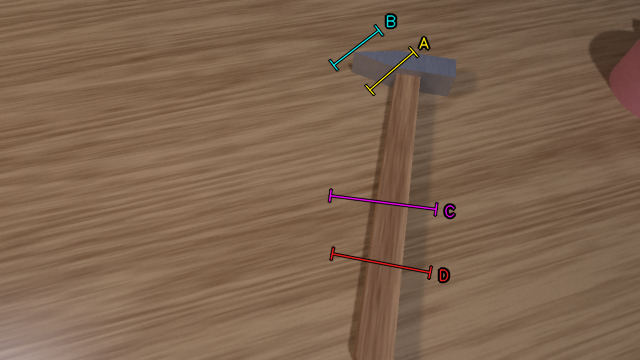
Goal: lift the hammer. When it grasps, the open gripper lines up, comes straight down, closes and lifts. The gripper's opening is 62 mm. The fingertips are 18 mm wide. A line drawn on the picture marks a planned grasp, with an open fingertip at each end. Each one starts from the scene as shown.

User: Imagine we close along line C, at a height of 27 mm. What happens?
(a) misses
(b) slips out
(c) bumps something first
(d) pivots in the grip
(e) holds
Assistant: a

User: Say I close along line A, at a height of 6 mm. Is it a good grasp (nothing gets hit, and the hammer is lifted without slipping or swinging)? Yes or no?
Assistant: Yes
